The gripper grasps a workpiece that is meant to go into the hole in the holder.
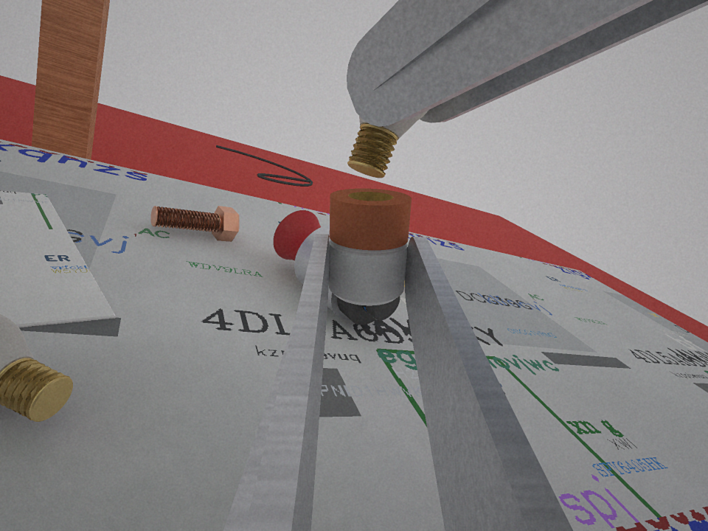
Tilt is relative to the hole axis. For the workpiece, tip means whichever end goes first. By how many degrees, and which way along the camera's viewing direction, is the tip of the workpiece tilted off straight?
20° toward the camera
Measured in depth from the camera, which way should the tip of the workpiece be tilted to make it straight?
Away from the camera
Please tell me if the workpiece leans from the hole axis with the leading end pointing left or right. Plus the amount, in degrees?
Left, 17 degrees
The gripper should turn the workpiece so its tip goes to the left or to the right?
So the tip goes to the right.
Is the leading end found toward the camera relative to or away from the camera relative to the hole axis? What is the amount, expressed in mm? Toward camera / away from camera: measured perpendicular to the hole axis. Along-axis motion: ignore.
Toward, 2 mm
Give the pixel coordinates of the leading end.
(365, 171)
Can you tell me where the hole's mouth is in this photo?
(370, 196)
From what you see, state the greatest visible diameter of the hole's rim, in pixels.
45 px
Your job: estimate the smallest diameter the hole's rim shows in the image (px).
9 px
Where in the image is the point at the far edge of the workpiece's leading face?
(363, 174)
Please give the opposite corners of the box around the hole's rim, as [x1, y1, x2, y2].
[348, 191, 393, 201]
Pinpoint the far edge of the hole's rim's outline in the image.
(370, 191)
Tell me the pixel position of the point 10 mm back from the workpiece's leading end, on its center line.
(377, 138)
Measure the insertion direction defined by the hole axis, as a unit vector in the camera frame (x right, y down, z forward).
[-0.04, 0.93, 0.36]
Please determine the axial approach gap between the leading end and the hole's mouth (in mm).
8 mm
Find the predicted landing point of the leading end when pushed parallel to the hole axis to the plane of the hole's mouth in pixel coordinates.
(364, 197)
